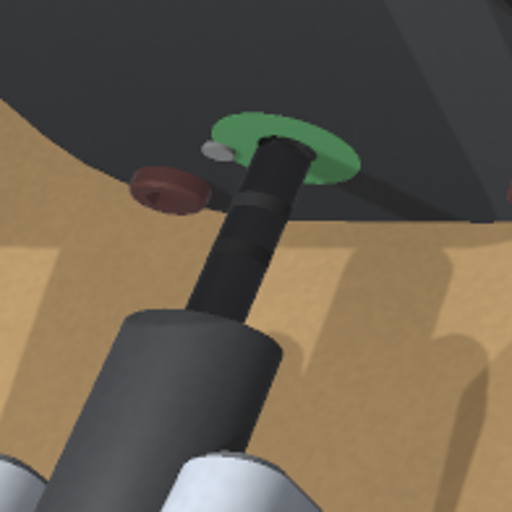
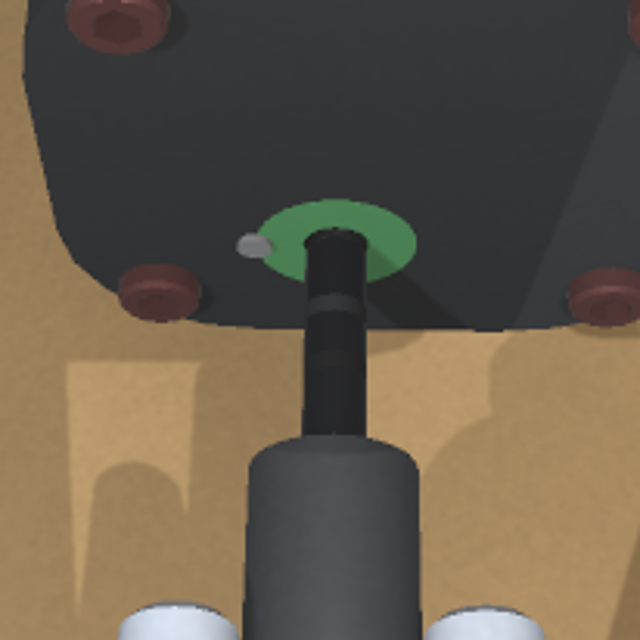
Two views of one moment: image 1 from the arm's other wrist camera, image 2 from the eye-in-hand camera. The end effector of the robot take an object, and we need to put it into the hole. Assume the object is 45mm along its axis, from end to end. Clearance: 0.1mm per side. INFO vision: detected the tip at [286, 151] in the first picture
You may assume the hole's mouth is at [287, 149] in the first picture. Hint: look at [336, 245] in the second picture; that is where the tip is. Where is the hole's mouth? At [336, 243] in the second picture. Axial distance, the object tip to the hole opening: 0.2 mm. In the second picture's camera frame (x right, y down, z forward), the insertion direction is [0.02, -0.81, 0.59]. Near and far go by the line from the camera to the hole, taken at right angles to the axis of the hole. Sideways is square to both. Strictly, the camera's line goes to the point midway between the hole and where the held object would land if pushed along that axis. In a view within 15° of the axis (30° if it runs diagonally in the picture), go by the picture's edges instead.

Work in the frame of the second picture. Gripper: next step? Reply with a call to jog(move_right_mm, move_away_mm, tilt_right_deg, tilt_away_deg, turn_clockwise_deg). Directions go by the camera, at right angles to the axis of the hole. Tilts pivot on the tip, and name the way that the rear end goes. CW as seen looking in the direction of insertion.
jog(0.0, 0.0, 0, 0, 0)
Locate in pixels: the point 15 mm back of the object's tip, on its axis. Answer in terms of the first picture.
[198, 354]
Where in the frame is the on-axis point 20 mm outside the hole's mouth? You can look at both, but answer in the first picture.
[168, 429]
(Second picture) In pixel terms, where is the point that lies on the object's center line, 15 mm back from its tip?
[333, 489]
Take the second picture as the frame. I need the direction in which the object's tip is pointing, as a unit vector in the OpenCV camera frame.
[0.02, -0.81, 0.59]
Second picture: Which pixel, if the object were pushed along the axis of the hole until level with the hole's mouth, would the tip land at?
[336, 243]
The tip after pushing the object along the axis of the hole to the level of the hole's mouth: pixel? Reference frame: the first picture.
[287, 149]
